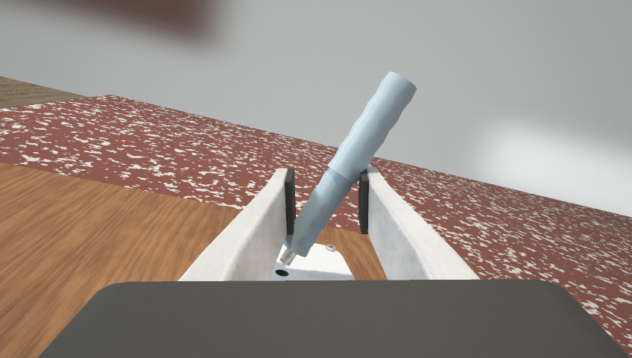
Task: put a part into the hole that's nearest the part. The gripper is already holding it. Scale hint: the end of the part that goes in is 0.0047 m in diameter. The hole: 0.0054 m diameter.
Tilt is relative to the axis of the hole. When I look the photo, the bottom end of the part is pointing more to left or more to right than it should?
left
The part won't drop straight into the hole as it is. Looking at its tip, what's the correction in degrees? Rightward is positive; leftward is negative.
+19°
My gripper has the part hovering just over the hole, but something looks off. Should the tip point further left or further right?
Further right.
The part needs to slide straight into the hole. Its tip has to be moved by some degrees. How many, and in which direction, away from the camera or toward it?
7 degrees, away from the camera.
